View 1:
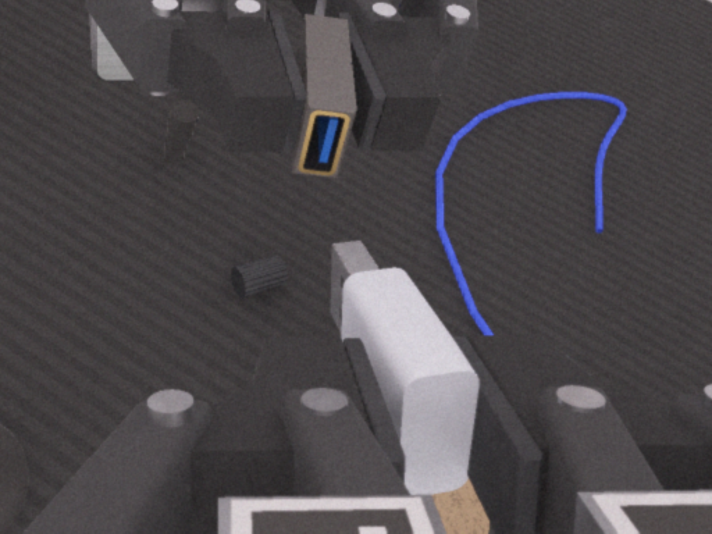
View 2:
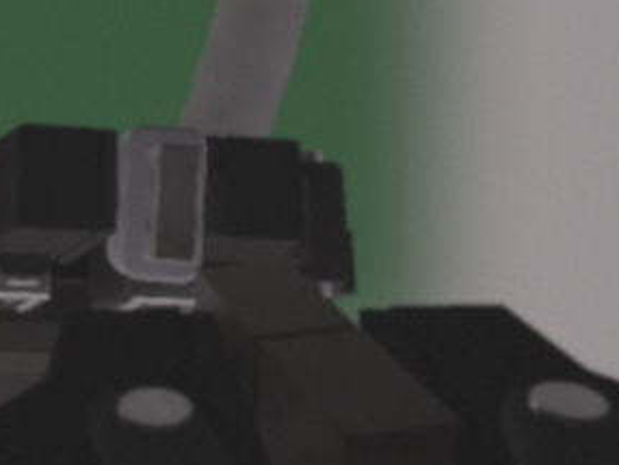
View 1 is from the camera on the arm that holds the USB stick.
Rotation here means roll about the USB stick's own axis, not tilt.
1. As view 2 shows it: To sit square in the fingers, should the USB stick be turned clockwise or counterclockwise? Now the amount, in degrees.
counterclockwise, 1 deg
